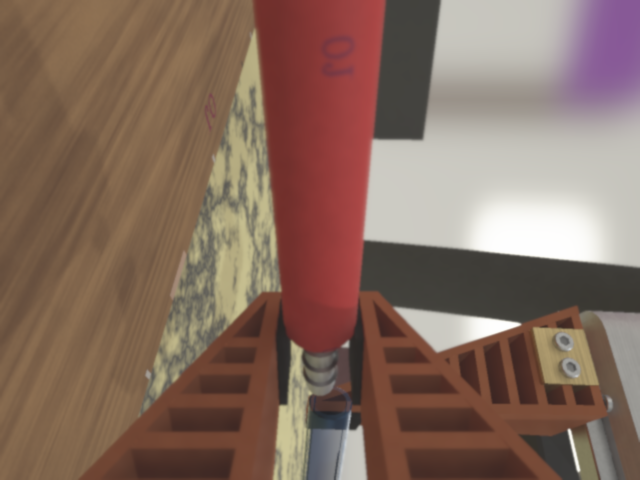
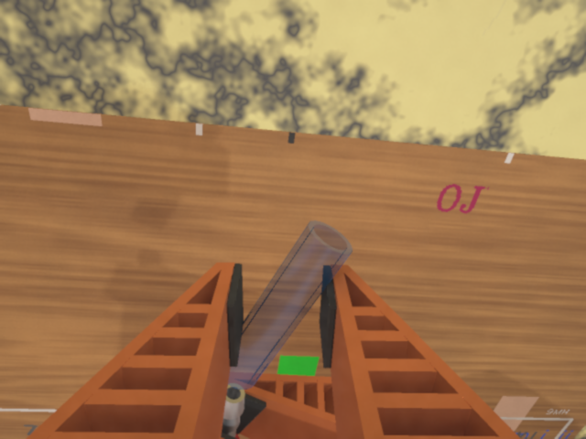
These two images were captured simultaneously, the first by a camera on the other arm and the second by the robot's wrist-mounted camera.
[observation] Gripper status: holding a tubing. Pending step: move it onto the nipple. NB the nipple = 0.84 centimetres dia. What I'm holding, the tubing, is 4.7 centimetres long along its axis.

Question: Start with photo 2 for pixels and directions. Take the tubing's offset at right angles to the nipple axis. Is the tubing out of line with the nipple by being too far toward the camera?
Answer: Yes
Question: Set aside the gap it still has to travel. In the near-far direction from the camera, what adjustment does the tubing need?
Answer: Move it farther from the camera.
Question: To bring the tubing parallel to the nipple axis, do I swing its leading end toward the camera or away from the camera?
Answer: away
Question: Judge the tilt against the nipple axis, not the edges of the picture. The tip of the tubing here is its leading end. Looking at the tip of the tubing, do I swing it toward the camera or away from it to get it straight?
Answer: Away
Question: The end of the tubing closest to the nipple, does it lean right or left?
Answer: It leans left.
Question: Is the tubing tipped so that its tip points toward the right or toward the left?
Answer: Its tip points toward the left.
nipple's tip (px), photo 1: [320, 383]
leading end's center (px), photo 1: [330, 401]
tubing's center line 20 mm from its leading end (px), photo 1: [324, 449]
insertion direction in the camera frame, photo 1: [0.00, -0.70, -0.72]
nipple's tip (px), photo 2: [233, 393]
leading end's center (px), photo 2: [236, 371]
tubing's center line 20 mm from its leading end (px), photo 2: [272, 319]
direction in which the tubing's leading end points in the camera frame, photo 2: [-0.50, 0.78, 0.39]
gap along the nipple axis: 12 mm
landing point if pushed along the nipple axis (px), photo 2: [228, 400]
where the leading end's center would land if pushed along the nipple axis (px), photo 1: [331, 378]
